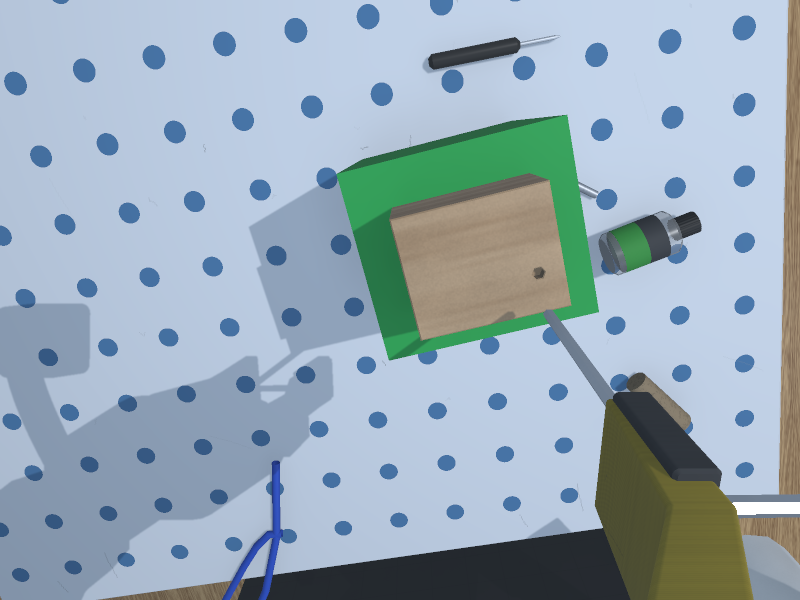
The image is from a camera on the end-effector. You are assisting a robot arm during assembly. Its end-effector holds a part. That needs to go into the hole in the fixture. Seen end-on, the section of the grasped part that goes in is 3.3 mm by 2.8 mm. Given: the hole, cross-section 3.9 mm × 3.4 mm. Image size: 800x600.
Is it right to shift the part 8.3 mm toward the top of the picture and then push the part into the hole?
No. Tilt the part's back end 2.7 degrees toward the top of the picture, pivoting on its tip. Turn it 14.0 degrees anticlockwise, as seen from its back end. Then make that move, and guide it straight in.

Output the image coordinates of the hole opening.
(538, 273)

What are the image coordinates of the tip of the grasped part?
(548, 313)

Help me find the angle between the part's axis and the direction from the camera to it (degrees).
26.0 degrees

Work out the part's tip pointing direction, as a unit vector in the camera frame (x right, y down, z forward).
[-0.02, -0.33, 0.95]

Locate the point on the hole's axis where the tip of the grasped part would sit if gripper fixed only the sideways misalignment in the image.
(549, 285)

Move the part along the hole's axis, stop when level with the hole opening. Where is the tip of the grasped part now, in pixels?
(537, 299)

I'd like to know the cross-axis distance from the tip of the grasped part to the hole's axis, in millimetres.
8.3 mm
